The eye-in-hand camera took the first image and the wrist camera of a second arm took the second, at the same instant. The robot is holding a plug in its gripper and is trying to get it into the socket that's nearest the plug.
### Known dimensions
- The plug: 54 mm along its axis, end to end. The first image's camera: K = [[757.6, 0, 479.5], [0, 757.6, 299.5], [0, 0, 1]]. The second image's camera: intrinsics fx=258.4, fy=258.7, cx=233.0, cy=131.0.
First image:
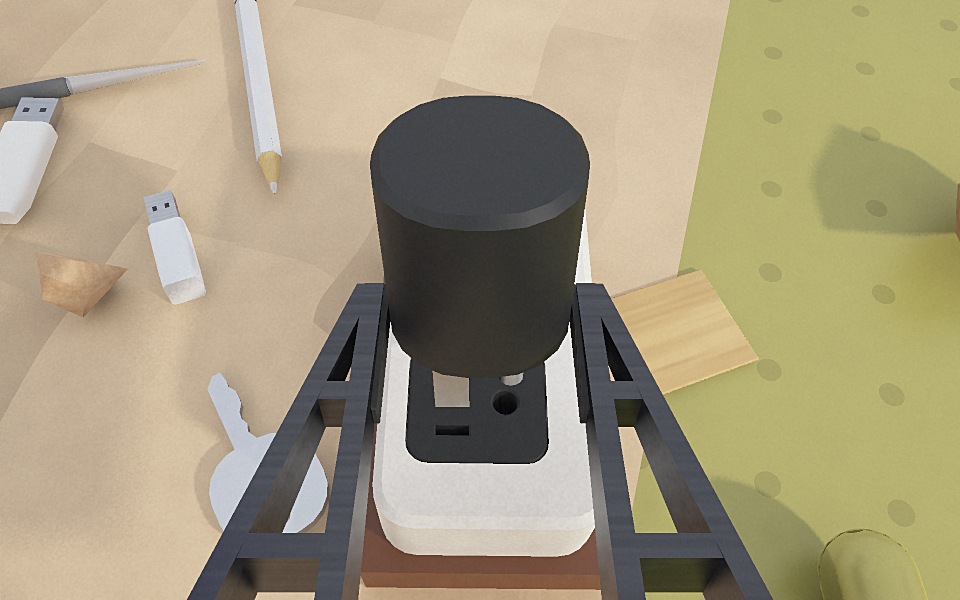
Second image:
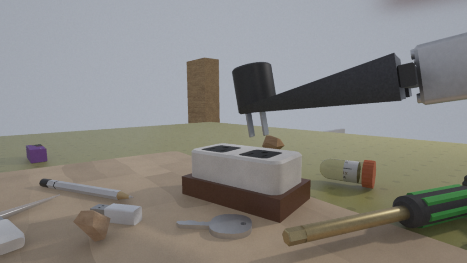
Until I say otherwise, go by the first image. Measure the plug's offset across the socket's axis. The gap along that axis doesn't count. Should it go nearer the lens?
No
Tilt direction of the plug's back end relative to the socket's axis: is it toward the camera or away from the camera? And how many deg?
10° away
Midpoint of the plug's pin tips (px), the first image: (479, 376)
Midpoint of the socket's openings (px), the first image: (477, 401)
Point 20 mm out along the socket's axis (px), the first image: (480, 357)
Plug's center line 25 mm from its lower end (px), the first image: (479, 289)
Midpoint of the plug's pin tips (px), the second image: (262, 135)
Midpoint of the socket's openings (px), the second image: (260, 153)
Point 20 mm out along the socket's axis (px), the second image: (260, 128)
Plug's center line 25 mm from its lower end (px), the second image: (257, 103)
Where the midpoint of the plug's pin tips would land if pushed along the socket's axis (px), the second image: (262, 153)
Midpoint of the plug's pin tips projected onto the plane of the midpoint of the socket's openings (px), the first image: (477, 408)
